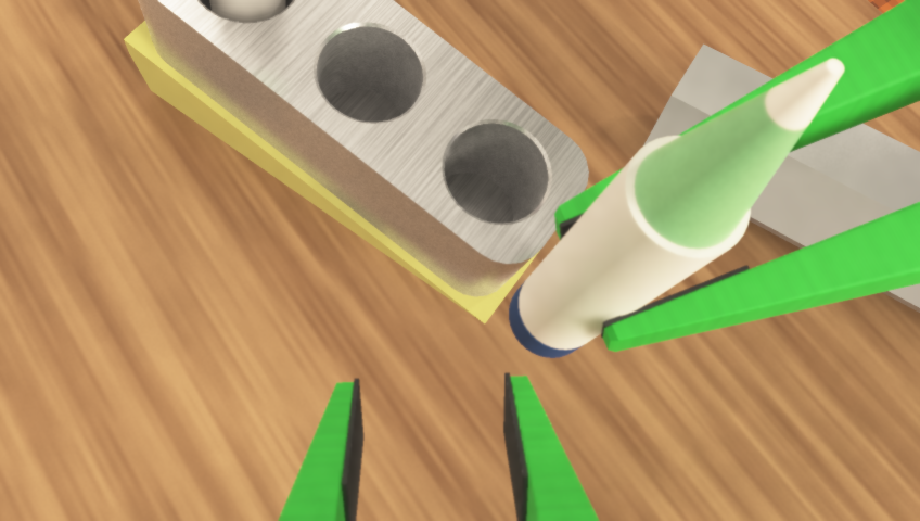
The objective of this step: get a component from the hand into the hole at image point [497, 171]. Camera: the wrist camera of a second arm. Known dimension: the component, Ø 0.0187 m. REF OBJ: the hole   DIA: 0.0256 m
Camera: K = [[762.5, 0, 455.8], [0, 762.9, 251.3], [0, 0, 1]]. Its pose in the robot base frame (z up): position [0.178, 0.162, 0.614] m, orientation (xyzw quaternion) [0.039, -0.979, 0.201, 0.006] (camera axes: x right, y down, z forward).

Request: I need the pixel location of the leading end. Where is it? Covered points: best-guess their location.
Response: [547, 317]

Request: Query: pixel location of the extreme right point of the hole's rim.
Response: [549, 174]

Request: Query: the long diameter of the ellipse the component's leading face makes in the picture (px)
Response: 75 px

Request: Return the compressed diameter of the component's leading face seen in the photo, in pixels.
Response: 68 px

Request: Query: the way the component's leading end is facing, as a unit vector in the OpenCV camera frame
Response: [-0.17, 0.33, 0.93]

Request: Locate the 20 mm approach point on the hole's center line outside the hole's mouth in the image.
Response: [520, 136]

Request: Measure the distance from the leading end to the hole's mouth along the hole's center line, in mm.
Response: 2 mm

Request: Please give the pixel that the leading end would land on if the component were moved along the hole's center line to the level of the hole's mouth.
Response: [545, 319]

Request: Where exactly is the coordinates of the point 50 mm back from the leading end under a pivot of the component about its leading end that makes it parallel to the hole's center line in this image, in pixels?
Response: [639, 259]

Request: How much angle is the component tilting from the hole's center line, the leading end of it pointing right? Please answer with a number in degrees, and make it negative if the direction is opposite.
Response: 1

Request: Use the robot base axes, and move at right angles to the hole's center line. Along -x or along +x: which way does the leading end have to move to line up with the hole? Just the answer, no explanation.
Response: +x

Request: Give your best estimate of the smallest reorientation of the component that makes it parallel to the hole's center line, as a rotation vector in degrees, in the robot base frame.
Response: [-3, -1, 0]

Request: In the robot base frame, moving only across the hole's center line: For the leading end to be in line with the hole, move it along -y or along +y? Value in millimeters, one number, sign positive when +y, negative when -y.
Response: -34

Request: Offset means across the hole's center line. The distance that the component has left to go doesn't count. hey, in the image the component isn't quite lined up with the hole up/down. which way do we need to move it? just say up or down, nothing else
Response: up

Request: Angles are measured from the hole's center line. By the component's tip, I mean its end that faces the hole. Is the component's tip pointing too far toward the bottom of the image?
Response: Yes

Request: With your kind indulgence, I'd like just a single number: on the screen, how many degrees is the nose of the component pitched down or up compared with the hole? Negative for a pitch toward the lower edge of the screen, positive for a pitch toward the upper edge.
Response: -3°

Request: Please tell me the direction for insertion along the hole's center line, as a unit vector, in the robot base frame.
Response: [0.17, -0.11, -0.98]

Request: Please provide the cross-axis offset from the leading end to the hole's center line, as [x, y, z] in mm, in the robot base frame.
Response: [13.2, -34.3, 6.0]
